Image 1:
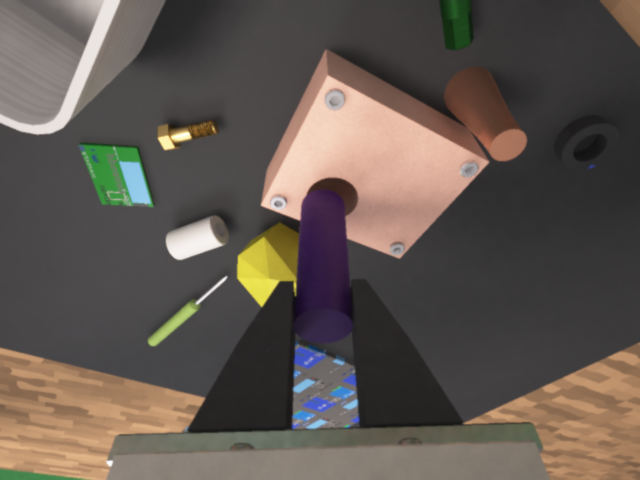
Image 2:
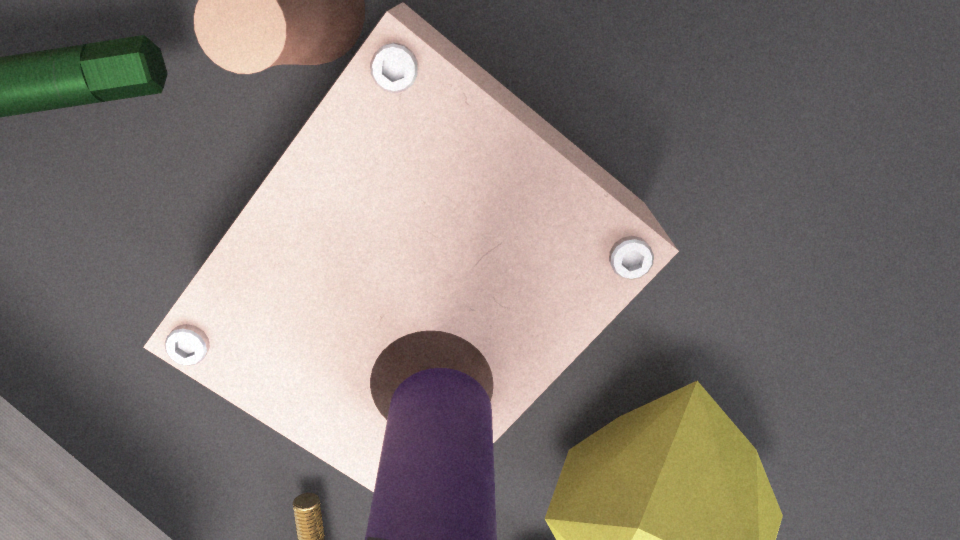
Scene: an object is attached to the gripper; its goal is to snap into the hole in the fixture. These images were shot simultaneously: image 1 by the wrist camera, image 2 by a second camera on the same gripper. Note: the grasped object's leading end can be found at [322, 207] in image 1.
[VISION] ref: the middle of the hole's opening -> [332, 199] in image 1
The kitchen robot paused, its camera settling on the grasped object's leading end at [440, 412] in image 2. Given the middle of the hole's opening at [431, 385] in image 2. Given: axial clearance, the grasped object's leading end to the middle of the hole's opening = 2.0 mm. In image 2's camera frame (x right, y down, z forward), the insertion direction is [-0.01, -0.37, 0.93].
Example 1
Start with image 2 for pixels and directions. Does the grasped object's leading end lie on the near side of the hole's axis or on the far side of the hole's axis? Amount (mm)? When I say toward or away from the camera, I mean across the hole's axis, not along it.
Far side, 4 mm
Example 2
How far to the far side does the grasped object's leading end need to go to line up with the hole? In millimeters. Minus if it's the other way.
-4
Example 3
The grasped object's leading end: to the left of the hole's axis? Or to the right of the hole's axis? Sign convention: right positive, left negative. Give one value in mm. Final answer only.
2
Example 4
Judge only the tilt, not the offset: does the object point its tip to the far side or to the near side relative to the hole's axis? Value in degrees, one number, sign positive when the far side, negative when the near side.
-1
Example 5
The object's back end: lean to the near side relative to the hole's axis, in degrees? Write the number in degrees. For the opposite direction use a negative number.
-1
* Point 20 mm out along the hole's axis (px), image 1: [333, 232]
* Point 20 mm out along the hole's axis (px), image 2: [425, 455]
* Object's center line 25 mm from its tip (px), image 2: [433, 511]
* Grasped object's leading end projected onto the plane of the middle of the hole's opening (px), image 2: [441, 406]
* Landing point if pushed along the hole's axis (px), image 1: [322, 204]
